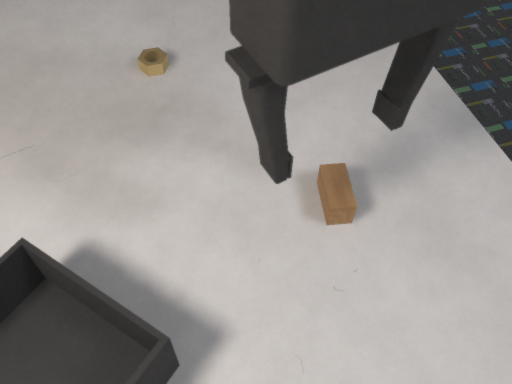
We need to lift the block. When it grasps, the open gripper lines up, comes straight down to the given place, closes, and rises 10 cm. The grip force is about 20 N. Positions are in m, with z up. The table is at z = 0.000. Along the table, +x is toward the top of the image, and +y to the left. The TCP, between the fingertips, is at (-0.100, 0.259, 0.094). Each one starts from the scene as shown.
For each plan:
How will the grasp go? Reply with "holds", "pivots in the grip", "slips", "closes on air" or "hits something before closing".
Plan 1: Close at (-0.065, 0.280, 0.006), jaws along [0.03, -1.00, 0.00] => hits something before closing
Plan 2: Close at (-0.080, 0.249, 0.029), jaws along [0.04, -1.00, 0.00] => closes on air
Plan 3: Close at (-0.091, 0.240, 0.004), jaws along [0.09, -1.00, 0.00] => holds
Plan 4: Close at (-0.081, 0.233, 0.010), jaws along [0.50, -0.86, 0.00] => holds
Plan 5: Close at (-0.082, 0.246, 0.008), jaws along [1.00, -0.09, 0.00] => holds
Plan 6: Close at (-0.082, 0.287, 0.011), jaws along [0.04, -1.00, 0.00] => hits something before closing
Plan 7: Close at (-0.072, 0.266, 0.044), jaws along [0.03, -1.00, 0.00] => closes on air
